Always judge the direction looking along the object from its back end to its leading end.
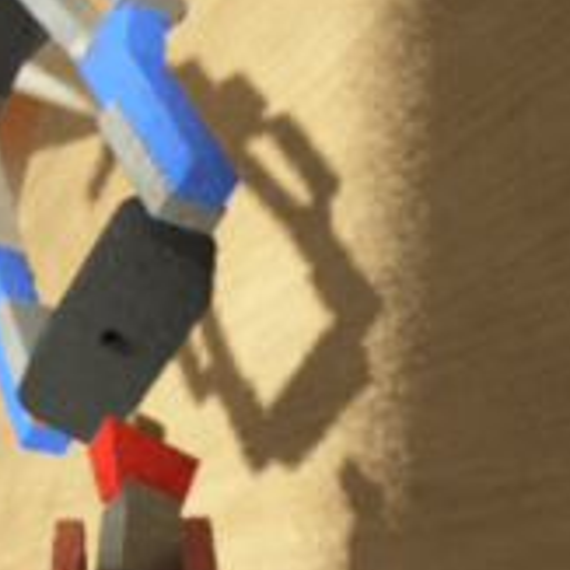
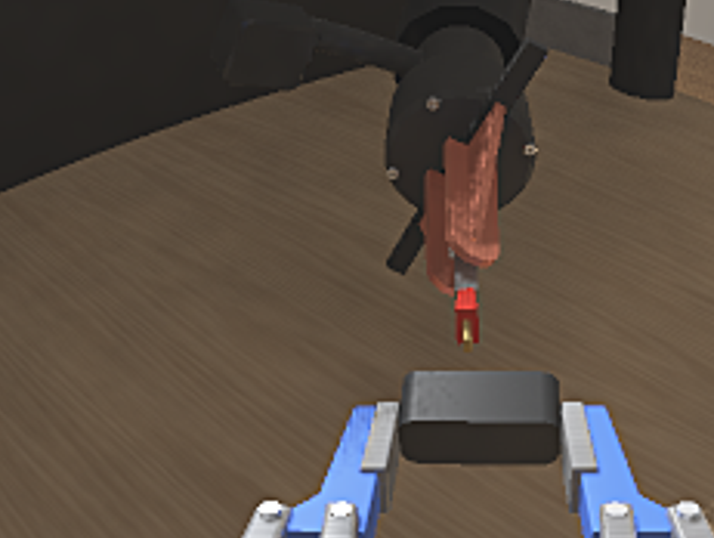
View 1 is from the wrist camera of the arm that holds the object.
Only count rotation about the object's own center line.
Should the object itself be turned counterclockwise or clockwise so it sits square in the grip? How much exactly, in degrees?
counterclockwise, 31°

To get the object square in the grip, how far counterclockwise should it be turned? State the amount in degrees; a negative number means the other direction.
31
